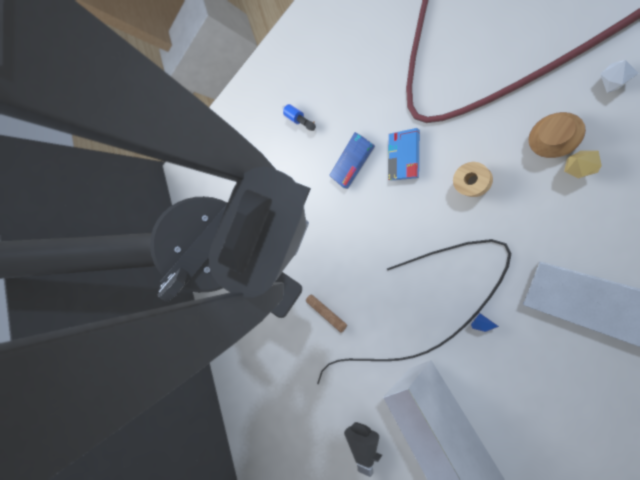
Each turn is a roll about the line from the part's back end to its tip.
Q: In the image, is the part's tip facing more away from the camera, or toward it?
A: Away
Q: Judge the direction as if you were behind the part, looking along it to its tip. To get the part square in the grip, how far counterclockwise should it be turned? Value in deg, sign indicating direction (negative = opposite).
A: 23
